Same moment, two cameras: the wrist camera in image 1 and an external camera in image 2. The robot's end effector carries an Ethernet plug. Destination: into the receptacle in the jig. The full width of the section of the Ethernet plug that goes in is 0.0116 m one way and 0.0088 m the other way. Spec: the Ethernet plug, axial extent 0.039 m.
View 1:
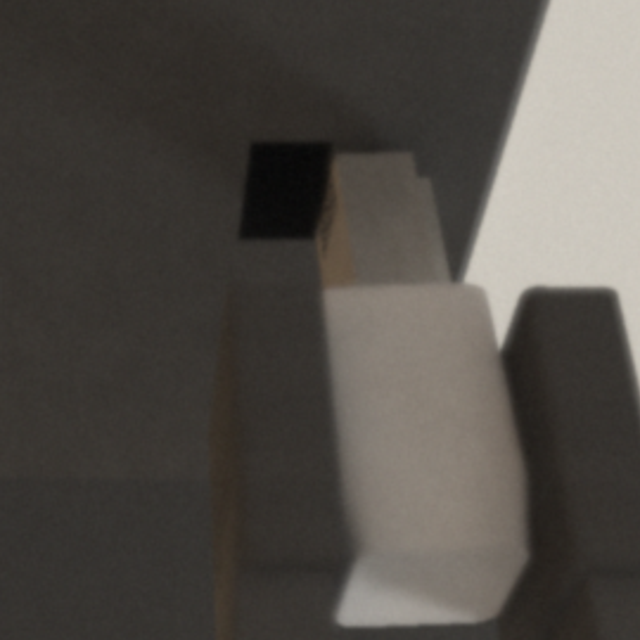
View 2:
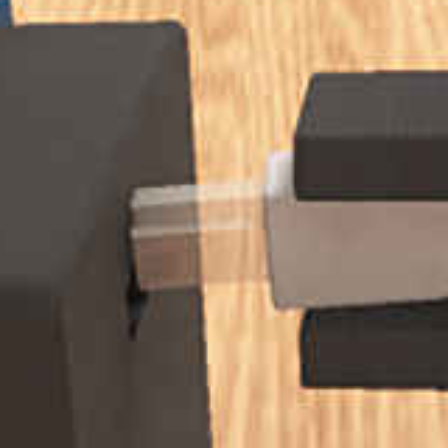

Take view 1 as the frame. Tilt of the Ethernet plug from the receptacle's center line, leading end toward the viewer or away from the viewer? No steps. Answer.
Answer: Toward
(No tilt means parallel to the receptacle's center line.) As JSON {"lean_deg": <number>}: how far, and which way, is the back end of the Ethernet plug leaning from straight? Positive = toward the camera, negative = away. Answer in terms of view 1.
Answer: {"lean_deg": -5}
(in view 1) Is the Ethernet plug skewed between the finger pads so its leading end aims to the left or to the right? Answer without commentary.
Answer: Left
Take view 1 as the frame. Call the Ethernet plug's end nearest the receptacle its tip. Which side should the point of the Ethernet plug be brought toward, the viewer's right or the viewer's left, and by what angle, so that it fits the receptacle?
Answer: The viewer's right, 2°
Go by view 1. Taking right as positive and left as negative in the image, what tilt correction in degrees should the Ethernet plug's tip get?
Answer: 2°
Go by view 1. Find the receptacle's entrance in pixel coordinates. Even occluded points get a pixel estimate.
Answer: (283, 192)
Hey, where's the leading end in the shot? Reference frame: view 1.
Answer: (362, 196)
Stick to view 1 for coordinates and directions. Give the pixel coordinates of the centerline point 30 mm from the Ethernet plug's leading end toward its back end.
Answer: (411, 484)
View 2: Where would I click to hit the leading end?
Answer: (138, 242)
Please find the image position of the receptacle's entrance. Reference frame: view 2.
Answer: (137, 295)
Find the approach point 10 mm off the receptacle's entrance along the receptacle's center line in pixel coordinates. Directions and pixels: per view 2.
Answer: (222, 296)
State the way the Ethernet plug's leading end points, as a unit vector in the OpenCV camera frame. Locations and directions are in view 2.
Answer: [-0.98, 0.06, 0.20]
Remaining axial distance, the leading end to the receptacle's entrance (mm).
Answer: 0.7 mm
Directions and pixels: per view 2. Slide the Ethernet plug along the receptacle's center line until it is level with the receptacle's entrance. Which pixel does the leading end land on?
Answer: (132, 242)
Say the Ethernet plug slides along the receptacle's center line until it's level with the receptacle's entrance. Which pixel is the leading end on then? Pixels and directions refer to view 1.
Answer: (361, 190)
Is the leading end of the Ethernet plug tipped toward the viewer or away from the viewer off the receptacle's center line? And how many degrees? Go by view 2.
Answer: Toward, 2 degrees
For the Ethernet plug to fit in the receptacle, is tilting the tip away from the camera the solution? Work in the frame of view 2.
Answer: Yes
